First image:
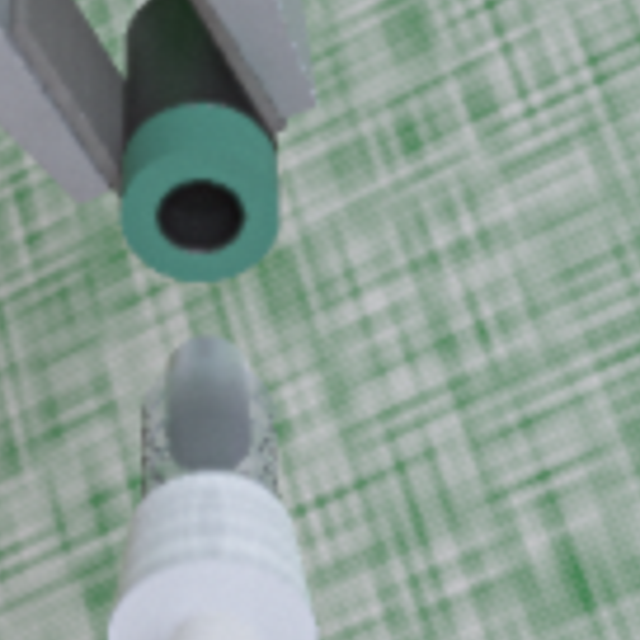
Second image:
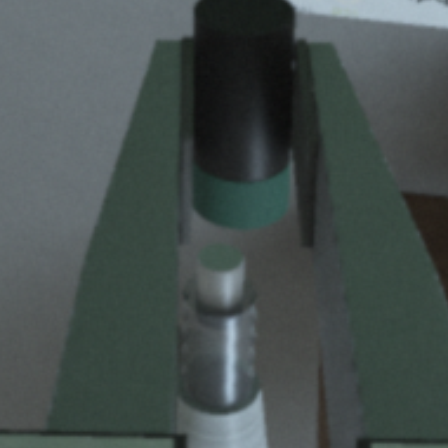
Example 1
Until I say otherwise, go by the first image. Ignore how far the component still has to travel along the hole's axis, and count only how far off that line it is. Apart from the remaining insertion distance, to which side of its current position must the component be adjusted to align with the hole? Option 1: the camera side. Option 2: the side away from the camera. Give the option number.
1
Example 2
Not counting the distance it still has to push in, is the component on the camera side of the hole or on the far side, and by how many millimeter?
On the far side, 5 mm.
